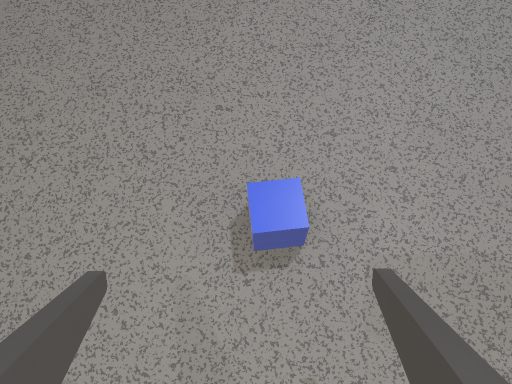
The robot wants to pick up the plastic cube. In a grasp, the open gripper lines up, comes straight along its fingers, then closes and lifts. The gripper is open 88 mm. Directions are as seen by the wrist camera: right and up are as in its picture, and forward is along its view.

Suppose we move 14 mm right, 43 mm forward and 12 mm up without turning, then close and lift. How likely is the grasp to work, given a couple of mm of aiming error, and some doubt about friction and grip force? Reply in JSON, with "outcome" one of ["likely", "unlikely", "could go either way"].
{"outcome": "could go either way"}
